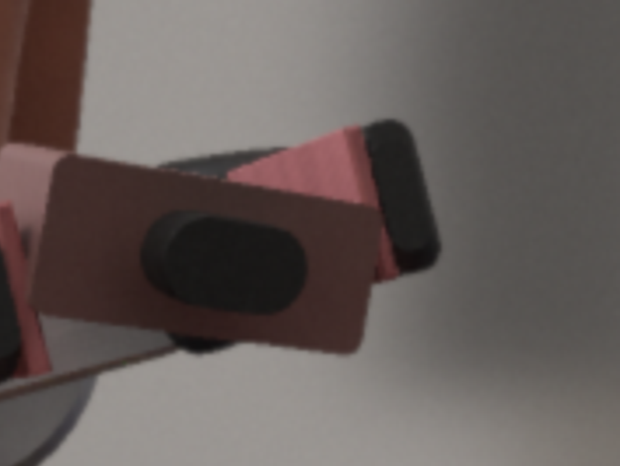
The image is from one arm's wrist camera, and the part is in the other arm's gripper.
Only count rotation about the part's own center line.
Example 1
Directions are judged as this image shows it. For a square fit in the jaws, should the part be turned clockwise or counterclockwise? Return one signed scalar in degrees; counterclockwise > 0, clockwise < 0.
21

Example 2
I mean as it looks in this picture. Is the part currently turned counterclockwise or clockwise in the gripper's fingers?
Clockwise

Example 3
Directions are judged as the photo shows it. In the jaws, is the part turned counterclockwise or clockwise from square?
Clockwise
